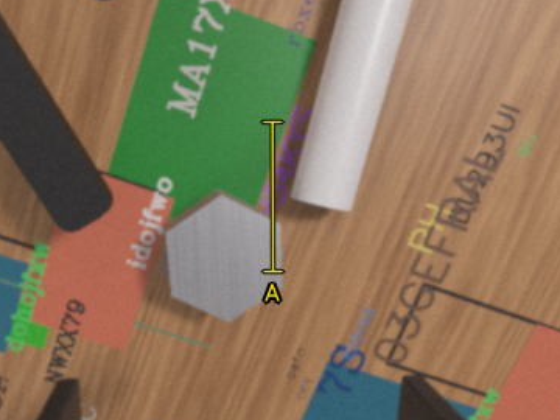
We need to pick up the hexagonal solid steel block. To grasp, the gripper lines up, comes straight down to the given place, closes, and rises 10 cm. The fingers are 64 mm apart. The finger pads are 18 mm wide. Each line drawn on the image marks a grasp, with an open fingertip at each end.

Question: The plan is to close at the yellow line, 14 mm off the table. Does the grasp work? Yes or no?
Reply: No
